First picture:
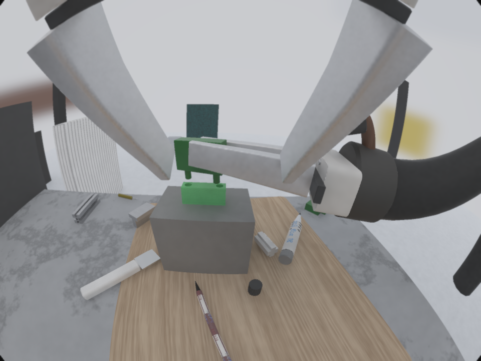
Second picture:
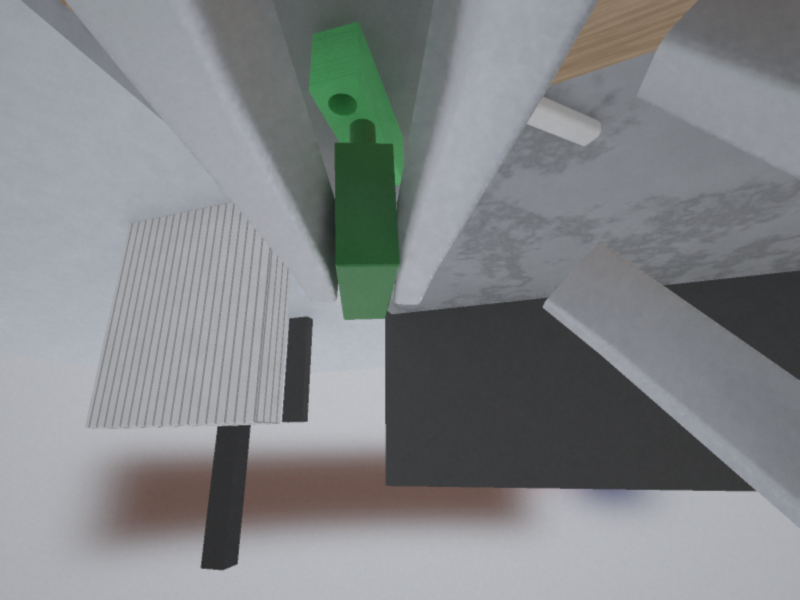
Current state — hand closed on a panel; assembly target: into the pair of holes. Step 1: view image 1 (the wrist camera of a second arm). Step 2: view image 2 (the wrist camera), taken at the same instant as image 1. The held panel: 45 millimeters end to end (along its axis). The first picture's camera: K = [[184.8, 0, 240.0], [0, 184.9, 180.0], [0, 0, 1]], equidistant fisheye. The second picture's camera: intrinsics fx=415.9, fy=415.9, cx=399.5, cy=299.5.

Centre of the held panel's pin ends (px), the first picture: (202, 180)
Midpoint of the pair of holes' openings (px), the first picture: (203, 185)
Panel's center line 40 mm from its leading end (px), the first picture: (199, 144)
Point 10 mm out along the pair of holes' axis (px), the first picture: (203, 176)
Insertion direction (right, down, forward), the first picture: [-0.07, 0.91, 0.41]
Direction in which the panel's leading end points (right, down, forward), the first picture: [-0.01, 0.90, 0.44]
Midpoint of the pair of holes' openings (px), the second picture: (363, 144)
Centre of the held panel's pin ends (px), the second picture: (361, 162)
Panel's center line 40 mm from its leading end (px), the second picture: (365, 283)
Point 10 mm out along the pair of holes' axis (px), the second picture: (363, 172)
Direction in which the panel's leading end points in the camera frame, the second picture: [-0.05, -0.96, 0.27]
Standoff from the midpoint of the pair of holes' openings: 5 mm
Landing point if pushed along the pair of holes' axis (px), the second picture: (362, 149)
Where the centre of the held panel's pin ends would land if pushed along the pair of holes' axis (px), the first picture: (202, 184)
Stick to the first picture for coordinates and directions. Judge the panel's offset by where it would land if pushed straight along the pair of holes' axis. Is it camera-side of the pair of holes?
No.
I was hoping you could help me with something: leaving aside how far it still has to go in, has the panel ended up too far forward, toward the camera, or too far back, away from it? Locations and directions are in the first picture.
back
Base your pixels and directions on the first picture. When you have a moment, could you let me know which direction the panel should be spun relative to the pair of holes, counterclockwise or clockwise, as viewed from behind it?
Counterclockwise
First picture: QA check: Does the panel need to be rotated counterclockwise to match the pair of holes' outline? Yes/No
Yes
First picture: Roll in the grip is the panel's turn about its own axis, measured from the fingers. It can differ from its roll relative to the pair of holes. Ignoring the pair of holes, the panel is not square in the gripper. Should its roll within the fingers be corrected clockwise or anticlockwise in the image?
Anticlockwise
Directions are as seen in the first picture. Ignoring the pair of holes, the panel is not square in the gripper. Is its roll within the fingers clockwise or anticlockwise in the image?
Clockwise
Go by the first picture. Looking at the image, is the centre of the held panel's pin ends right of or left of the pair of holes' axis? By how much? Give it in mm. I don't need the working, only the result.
Left, 2 mm
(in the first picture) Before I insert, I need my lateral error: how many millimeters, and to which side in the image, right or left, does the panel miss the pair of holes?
2 mm, left
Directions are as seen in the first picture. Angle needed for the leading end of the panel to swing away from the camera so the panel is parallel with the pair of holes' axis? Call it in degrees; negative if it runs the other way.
-1
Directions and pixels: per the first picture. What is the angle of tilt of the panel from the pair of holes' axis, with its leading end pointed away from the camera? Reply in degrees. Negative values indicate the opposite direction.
1
